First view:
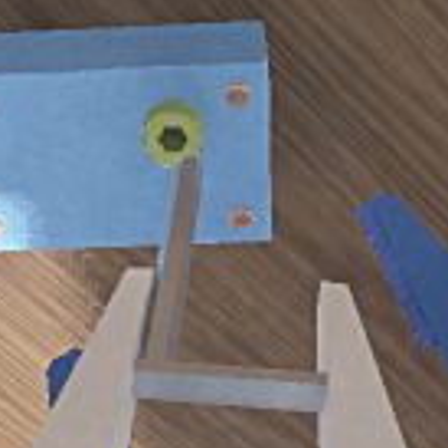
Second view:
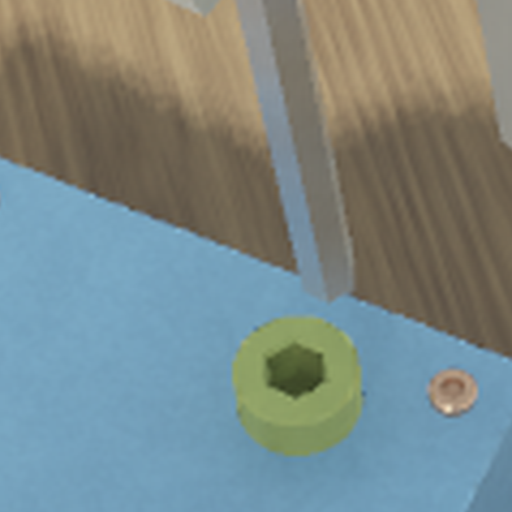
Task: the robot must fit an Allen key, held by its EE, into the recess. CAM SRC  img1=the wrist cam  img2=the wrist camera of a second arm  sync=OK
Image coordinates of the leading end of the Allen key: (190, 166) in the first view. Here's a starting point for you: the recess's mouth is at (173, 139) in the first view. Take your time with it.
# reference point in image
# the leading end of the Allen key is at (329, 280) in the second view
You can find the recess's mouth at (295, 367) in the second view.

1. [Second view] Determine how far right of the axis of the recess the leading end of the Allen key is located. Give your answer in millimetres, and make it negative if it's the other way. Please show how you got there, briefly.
Tip at (329, 280), recess at (295, 367)
Gap along the axis ≈ 14.3 mm
Pushed straight in, it lands at (337, 372)
Its miss has a component of 41.5 px right
Scale that way ≈ 12.09 px/mm
Offset = 41.5 / 12.09 = 3.4 mm
Final answer: 3.4
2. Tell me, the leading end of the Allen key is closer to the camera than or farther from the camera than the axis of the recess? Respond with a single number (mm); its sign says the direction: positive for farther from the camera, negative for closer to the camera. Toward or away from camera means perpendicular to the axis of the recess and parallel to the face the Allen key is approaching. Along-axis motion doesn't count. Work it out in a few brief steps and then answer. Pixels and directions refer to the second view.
The second view: tip at (329, 280), recess at (295, 367)
The first view: tip at (190, 166), recess at (173, 139)
Let g be the gap along the axis, d the offset away from the second view's camera, and s the offset to the right in the second view
s ≈ 3.4 mm
In the second view it looks 6.4 mm out along the axis: 0.51 g + 0.86 d - 0.02 s = 6.4
In the first view it looks 4.0 mm out along the axis: 0.38 g - 0.71 d - 0.6 s = 4.0
Solving: g = 14.2 mm, d = -0.9 mm
Final answer: -0.9
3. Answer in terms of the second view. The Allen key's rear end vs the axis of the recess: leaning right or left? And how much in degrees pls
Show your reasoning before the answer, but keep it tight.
Tip at (329, 280)
30 mm back along its center line: (277, 38)
If it were straight, that would be at (307, 37)
The difference has a component of 29.9 px left
At about 15.15 px/mm, that's 29.9 / 15.15 = 2.0 mm
Its rear end leans asin(2.0 / 30) = 4° that way, so its tip points right
Final answer: 4° left
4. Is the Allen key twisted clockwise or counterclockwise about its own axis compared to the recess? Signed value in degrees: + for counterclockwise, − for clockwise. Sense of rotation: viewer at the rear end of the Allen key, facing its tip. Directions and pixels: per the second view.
-5
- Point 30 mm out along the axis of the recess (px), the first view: (166, 216)
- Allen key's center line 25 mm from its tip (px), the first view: (177, 243)
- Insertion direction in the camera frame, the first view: [0.02, -0.48, 0.87]
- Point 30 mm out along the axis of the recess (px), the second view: (270, 157)
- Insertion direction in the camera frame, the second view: [0.04, 0.52, 0.85]
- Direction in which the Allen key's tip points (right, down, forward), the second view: [0.11, 0.52, 0.85]
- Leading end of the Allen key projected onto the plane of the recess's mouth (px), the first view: (192, 133)
